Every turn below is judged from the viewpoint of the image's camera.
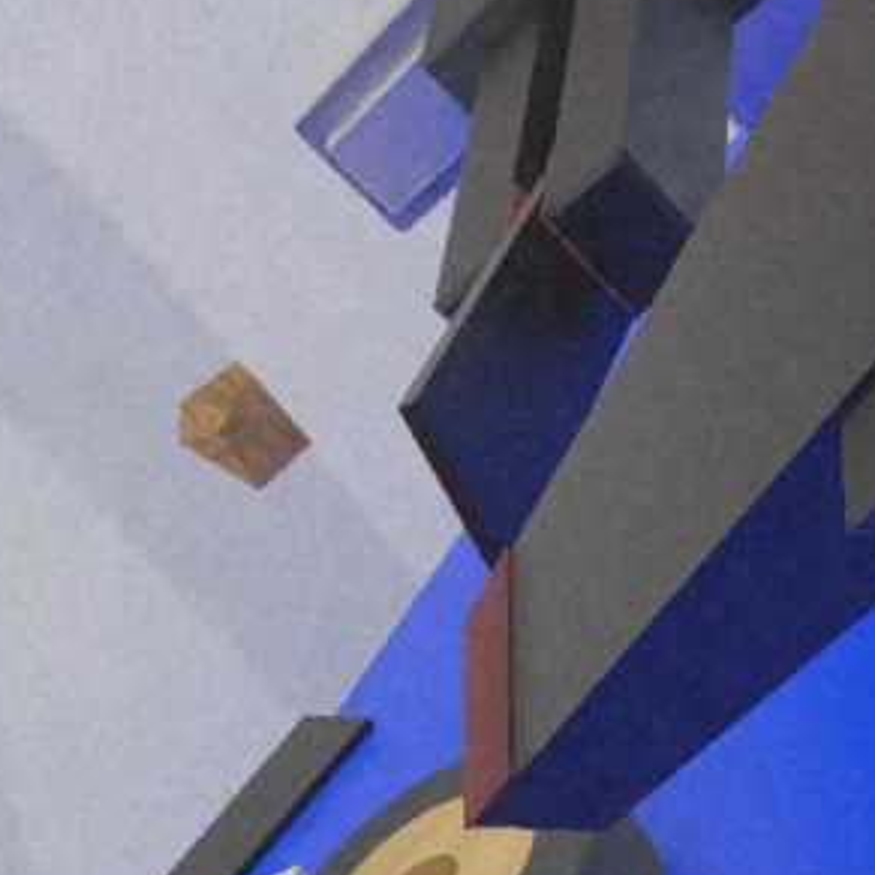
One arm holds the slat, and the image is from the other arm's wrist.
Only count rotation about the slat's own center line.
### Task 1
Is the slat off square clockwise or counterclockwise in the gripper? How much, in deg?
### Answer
12° clockwise

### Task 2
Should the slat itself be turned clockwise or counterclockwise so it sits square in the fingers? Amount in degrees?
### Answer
12° counterclockwise
